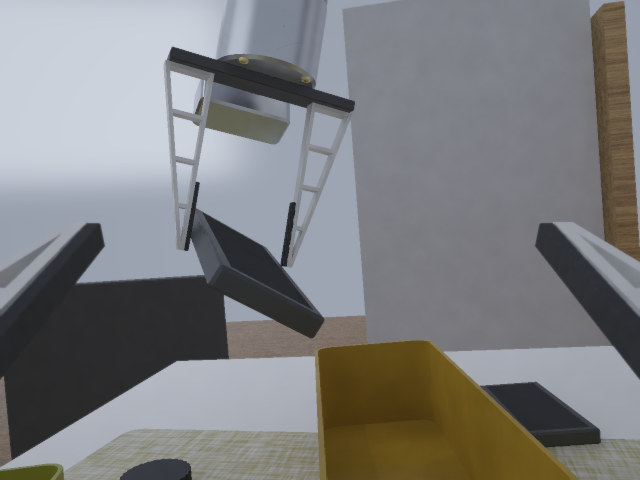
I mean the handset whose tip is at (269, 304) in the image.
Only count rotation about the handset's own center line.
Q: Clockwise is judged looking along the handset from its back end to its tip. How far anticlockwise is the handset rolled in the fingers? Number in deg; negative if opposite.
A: 19

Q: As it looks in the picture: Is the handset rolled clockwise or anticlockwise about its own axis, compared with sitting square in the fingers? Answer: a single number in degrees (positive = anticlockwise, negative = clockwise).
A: -19

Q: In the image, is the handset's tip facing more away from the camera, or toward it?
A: Toward
